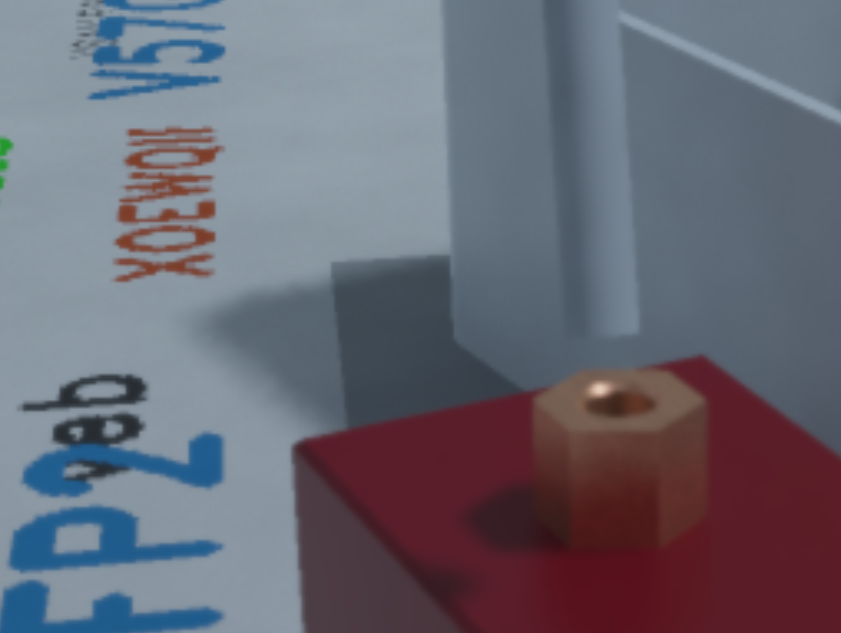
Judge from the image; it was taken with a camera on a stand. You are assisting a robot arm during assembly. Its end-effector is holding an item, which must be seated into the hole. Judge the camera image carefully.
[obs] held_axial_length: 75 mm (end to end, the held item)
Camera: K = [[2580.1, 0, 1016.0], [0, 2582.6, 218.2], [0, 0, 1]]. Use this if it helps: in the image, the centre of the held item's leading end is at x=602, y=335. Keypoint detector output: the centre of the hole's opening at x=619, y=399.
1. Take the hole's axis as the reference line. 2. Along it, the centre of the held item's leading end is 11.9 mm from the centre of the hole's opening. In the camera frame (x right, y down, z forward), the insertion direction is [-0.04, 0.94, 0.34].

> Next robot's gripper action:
Tilt the item's upper end 2.7° right and 20.3° towards the camera, pivoting on its tip. Move the item 1.4 mm right and 13.2 mm away from the camera. Then guide it straight in.
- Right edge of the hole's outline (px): x=655, y=398
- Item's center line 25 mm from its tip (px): x=583, y=42
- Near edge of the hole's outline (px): x=619, y=414
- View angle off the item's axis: 87.8°
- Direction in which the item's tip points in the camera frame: [0.06, 1.00, 0.00]
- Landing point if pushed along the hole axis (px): x=604, y=462
